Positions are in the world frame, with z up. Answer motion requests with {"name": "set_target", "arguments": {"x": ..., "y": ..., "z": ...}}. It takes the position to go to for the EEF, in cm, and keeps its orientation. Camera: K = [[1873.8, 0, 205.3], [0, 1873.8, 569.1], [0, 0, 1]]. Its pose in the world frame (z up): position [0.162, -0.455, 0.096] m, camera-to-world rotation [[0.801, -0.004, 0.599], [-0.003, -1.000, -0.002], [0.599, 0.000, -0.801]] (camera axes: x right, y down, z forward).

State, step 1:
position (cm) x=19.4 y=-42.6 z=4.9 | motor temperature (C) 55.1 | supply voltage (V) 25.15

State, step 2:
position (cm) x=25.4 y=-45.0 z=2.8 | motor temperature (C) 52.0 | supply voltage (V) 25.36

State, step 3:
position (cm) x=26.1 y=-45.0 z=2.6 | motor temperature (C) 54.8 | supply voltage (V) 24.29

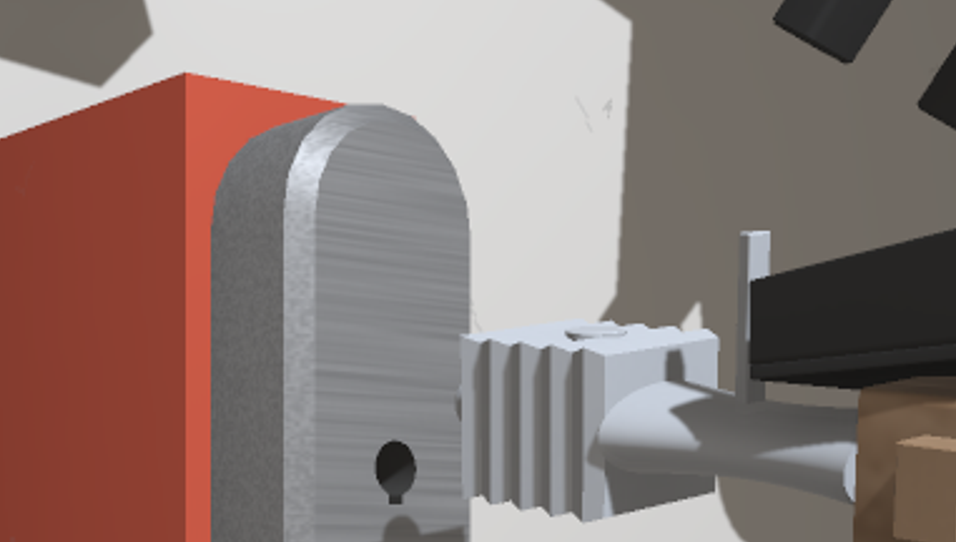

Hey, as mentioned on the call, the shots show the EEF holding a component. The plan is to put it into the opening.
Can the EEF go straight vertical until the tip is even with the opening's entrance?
{"name": "set_target", "arguments": {"x": 26.1, "y": -45.0, "z": 1.4}}

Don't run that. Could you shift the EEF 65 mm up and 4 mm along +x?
{"name": "set_target", "arguments": {"x": 26.5, "y": -45.0, "z": 9.1}}

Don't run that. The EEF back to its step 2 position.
{"name": "set_target", "arguments": {"x": 25.4, "y": -45.0, "z": 2.8}}

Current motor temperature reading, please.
54.8 C
